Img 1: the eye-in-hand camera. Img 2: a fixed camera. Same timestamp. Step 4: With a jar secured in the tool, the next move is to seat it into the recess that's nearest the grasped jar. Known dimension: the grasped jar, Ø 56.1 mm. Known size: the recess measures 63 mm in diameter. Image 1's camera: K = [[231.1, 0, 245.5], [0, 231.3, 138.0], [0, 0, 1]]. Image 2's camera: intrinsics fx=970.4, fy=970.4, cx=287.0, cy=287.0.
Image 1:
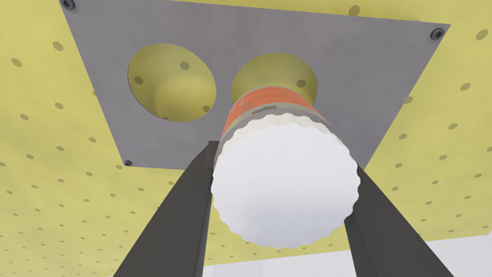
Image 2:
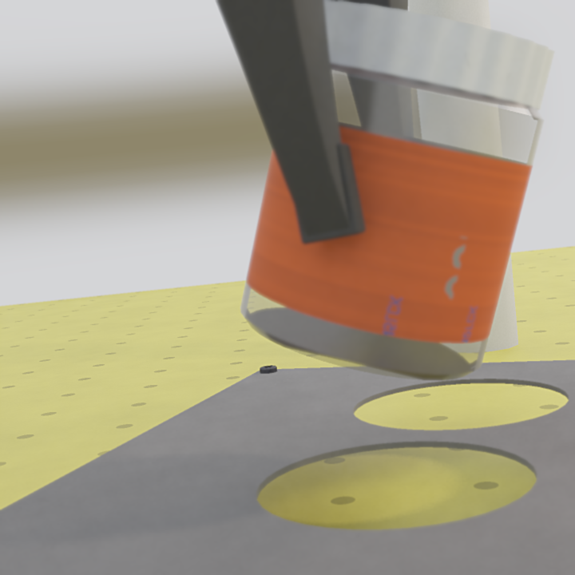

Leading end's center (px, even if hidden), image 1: [270, 128]
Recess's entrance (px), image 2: [394, 479]
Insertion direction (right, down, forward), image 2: [0.10, 0.99, 0.10]
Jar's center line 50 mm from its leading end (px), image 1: [278, 165]
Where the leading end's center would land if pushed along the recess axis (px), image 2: [371, 474]

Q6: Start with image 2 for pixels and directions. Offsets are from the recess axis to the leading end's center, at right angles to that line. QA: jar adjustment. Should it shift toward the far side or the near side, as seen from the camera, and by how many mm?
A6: Near side, 5.5 mm

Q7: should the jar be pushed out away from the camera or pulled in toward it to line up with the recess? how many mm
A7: pulled in toward the camera, 5.5 mm

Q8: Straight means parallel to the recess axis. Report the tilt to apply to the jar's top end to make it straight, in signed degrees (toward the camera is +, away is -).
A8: -4.4°

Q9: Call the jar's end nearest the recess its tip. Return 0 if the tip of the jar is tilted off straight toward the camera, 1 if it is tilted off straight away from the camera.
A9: 1
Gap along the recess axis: 31.5 mm
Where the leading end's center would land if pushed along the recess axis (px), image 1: [267, 102]
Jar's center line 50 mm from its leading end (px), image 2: [408, 124]
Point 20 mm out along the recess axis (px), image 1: [275, 110]
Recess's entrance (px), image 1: [273, 95]
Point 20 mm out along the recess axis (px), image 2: [385, 393]
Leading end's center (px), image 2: [358, 340]

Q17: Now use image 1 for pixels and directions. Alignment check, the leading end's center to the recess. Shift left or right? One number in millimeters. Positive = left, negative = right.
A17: -5.1

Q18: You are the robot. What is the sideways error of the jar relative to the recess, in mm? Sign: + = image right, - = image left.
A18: -5.1 mm
